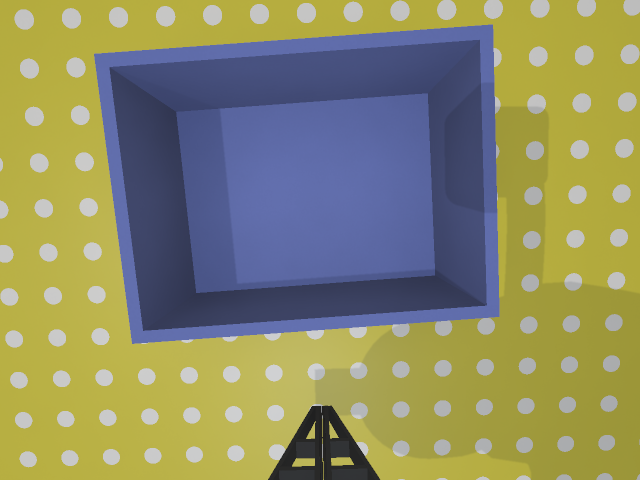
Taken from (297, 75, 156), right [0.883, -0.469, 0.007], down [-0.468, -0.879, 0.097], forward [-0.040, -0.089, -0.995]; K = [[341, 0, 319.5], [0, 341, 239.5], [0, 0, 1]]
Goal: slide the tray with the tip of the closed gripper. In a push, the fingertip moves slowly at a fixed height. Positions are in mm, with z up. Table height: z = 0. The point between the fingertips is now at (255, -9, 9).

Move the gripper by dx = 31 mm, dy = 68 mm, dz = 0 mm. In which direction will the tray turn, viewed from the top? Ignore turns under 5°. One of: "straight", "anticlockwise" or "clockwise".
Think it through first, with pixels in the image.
The push goes from (321, 412) to (310, 249).
In the image, it goes mostly up.
The center of mass is at (307, 194).
The push's line passes through the center of mass.
Pushing up, through the center of mass, slides it with almost no turn.
Answer: straight
